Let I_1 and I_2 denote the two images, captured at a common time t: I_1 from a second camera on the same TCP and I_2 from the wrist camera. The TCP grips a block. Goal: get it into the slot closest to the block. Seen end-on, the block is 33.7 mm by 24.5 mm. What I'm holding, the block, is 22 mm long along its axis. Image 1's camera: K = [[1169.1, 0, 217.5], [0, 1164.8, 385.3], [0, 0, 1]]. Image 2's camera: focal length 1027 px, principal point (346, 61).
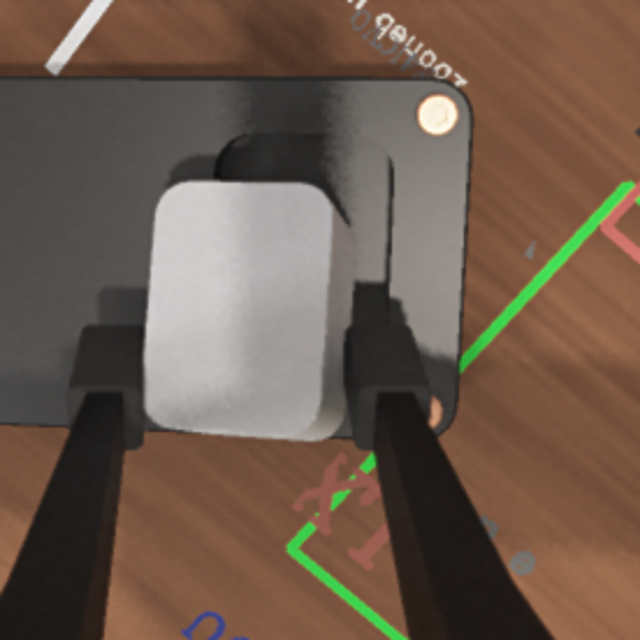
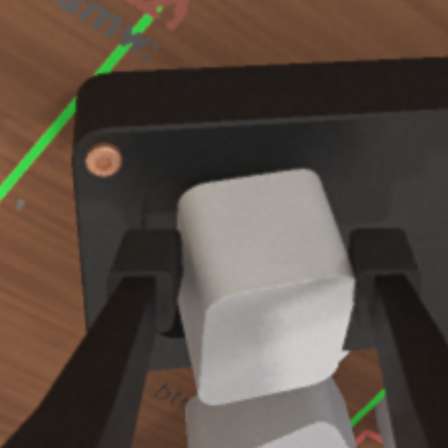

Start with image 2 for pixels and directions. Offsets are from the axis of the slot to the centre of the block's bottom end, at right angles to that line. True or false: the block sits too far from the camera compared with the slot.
False
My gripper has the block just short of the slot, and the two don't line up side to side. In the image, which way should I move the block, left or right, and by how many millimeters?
Left, 5 mm
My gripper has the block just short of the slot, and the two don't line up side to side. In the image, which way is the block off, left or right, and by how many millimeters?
Right, 5 mm
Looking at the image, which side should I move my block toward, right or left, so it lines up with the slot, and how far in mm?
Left, 5 mm
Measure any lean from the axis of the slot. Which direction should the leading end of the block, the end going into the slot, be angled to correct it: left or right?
right
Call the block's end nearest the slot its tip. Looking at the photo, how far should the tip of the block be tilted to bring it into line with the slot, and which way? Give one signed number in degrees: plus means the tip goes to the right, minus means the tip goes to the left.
5°
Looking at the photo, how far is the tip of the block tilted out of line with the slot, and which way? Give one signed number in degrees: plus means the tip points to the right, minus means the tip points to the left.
-5°
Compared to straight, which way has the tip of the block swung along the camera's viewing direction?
Toward the camera
